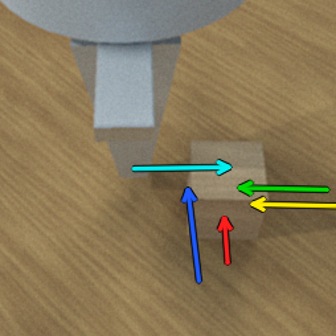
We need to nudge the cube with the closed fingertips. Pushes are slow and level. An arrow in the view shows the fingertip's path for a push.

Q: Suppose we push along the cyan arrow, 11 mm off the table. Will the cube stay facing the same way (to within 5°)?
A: No.
